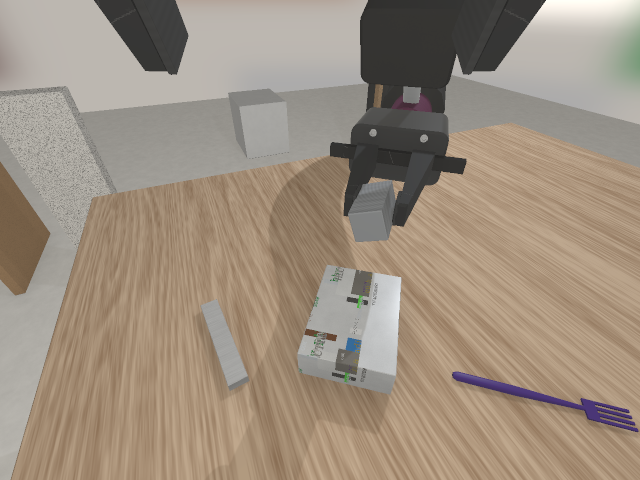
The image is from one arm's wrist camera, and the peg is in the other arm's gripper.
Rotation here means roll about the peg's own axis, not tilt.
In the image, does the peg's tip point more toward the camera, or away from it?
toward

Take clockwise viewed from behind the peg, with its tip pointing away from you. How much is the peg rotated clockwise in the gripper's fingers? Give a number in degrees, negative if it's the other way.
18

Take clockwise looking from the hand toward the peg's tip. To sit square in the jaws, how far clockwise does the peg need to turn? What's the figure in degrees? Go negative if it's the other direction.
-18

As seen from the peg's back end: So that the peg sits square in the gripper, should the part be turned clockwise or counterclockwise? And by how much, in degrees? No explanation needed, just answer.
18 degrees counterclockwise
